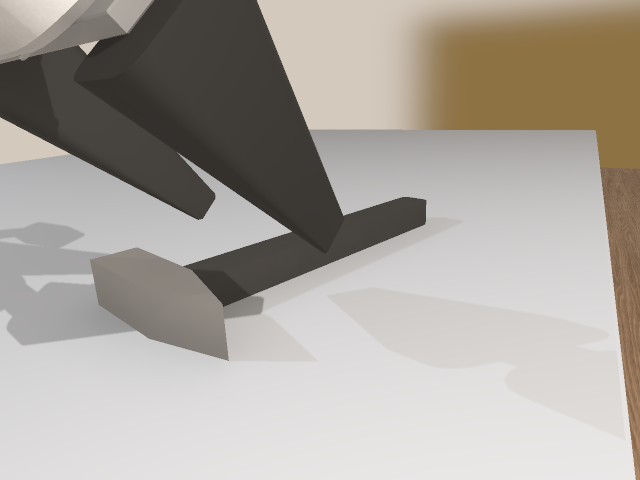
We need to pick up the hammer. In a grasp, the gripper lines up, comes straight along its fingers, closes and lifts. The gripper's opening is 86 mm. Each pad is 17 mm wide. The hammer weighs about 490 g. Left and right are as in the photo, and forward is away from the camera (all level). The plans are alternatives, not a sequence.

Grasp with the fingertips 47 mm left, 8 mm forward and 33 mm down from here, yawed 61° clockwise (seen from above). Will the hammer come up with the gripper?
No

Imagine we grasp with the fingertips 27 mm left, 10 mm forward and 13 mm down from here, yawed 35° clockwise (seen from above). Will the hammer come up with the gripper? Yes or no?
No

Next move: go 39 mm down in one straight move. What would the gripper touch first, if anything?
The hammer
